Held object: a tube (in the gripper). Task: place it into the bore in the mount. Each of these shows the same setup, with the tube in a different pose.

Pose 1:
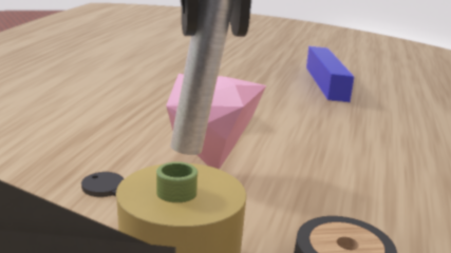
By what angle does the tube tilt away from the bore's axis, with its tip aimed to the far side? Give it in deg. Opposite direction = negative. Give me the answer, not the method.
-1.3

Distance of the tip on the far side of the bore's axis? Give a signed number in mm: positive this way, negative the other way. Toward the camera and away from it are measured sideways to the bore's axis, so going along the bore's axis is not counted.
-3.7

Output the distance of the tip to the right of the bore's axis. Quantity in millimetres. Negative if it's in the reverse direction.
3.3

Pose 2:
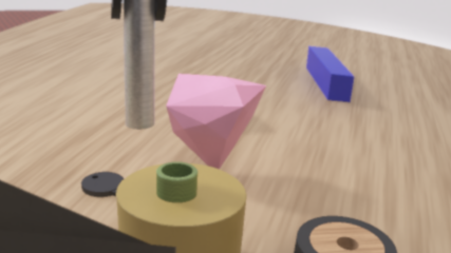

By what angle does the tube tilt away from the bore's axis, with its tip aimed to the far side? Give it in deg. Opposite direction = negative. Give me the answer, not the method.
-0.2

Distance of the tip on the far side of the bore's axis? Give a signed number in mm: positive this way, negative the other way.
19.3

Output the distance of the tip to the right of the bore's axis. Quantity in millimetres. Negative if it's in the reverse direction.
-15.3

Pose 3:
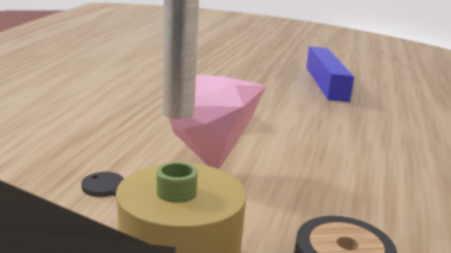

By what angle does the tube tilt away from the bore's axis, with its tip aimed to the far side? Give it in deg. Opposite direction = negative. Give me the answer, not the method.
-0.5

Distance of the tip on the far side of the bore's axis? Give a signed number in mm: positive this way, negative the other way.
-0.1

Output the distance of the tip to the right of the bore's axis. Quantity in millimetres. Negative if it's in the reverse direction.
0.1

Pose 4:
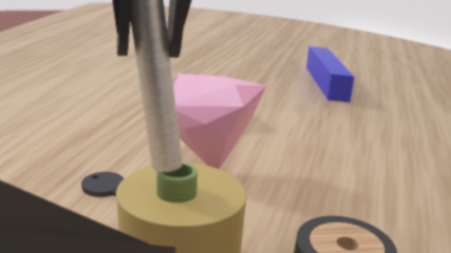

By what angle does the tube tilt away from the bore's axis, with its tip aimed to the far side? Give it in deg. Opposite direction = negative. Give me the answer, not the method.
1.0

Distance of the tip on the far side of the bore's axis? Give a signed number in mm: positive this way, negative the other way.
-0.6

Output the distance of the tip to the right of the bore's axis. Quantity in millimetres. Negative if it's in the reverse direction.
-4.0

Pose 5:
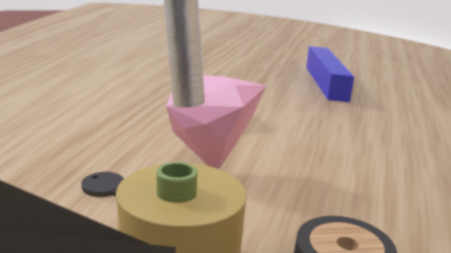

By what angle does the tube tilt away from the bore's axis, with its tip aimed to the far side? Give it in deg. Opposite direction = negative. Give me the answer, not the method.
-3.8

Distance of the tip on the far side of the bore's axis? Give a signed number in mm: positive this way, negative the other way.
1.3

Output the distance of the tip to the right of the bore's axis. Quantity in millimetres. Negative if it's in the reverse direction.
3.9

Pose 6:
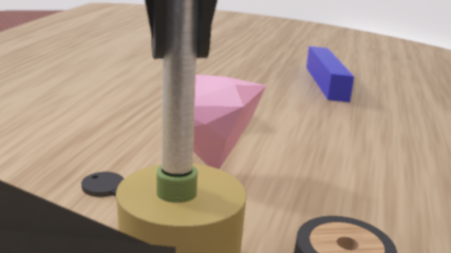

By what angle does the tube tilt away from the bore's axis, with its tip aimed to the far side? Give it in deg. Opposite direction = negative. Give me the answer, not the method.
0.0

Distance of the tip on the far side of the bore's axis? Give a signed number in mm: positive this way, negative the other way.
0.0

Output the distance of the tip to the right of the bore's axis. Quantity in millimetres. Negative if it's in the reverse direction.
0.0

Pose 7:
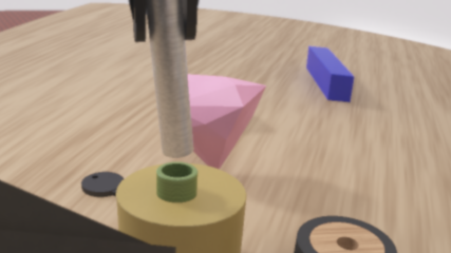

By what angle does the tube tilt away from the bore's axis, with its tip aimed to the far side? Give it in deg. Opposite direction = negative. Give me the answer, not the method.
5.0

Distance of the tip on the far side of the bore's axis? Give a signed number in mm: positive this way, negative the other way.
-1.8

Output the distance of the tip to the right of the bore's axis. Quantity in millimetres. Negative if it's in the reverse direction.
0.1

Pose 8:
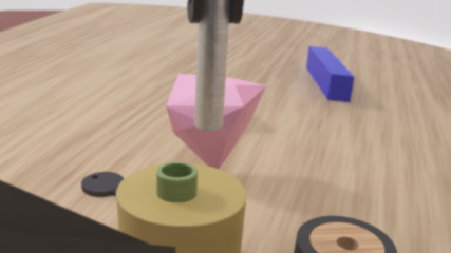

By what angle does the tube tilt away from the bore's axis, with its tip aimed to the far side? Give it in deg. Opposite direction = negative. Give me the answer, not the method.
0.0

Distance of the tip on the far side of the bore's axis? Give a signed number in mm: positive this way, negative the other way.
22.4

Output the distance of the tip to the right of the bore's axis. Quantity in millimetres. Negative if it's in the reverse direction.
12.3
